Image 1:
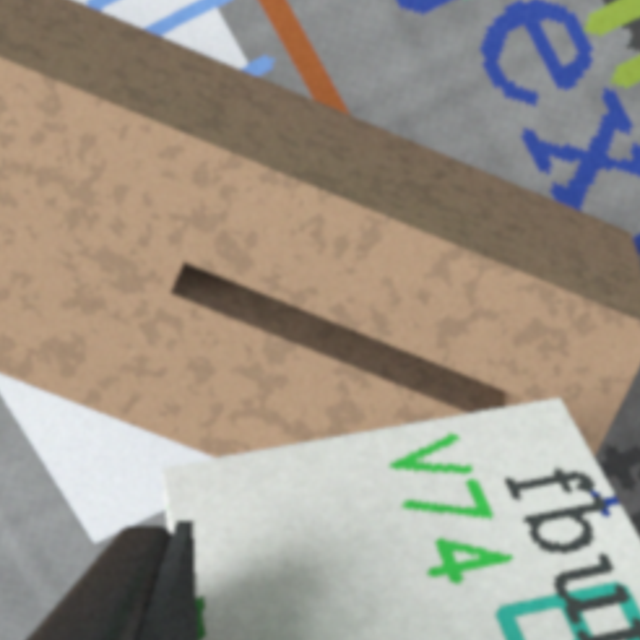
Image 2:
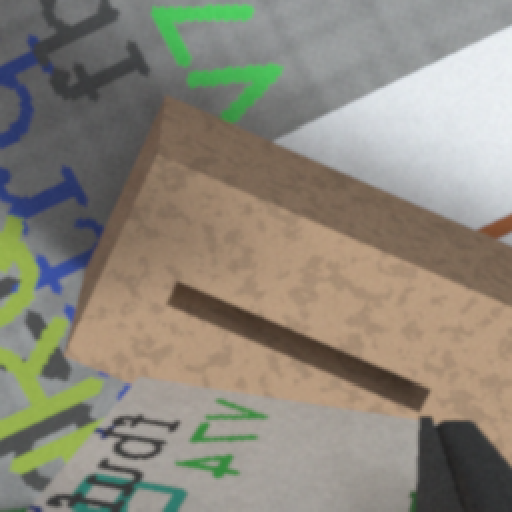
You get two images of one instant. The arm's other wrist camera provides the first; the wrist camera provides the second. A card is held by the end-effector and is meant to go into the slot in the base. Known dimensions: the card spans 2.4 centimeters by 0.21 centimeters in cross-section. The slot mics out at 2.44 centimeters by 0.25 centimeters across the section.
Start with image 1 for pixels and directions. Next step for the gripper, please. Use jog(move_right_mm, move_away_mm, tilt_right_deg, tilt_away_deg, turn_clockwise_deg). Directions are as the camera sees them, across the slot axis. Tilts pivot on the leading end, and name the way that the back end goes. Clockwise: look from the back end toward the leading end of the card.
jog(-1.9, -0.5, -17, -6, 24)
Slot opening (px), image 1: (348, 346)
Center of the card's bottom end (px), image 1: (367, 444)
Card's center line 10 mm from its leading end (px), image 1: (410, 561)
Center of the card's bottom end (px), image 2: (284, 411)
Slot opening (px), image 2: (299, 347)
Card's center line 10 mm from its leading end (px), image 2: (252, 473)
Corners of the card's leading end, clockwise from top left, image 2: (139, 376), (441, 421), (440, 449), (139, 401)
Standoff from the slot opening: 10.8 mm
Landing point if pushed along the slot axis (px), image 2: (278, 339)
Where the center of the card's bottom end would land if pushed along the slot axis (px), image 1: (376, 356)
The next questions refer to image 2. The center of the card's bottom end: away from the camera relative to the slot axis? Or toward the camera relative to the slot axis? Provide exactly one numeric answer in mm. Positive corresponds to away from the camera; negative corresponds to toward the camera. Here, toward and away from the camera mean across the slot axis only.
-0.9
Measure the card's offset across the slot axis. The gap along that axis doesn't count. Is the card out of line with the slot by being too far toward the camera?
Yes
